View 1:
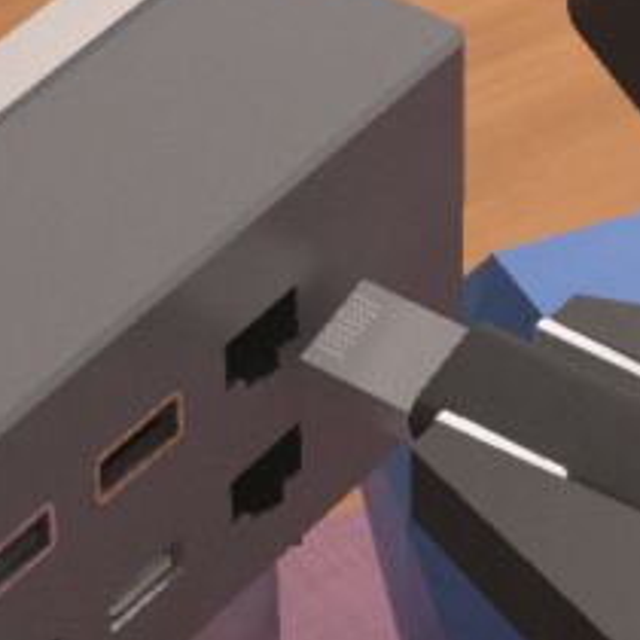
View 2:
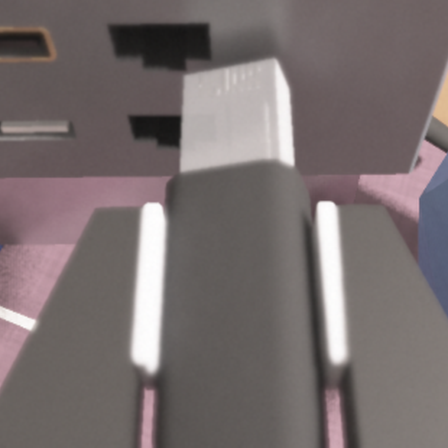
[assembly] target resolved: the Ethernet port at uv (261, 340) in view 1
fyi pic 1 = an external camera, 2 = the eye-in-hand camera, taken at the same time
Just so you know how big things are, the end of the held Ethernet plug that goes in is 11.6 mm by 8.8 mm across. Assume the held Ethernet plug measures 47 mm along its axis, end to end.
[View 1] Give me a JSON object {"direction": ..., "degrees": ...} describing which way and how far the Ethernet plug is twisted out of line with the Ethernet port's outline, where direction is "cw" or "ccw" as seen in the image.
{"direction": "ccw", "degrees": 16}
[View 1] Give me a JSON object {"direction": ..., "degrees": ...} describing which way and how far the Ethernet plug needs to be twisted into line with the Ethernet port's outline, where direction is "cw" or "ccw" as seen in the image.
{"direction": "cw", "degrees": 16}
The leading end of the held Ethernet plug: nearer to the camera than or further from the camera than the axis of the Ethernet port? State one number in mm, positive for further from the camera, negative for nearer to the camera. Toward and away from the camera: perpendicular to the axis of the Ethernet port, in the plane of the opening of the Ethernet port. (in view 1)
10
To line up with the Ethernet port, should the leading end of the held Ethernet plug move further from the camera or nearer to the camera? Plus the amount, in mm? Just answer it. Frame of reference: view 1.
nearer, 10 mm
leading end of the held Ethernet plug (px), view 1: [336, 335]
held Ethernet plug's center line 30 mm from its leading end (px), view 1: [568, 449]
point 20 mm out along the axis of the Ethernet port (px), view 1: [415, 416]
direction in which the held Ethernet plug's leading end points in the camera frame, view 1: [-0.79, -0.42, 0.45]
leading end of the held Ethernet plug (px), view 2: [236, 81]
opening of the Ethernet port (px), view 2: [160, 42]
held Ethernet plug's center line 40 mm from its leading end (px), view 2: [241, 432]
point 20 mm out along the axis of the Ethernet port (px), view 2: [150, 187]
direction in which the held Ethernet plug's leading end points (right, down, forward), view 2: [0.01, -0.78, 0.62]
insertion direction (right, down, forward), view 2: [0.01, -0.78, 0.62]
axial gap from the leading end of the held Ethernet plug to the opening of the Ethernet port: 3 mm
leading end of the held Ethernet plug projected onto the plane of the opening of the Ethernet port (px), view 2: [236, 64]
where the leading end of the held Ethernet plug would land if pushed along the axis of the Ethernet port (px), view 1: [316, 326]
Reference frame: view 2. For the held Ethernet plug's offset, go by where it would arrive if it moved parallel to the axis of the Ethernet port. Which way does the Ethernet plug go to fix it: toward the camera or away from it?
Toward the camera, 4 mm.
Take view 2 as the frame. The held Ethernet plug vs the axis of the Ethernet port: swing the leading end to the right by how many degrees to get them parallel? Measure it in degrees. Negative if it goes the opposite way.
0
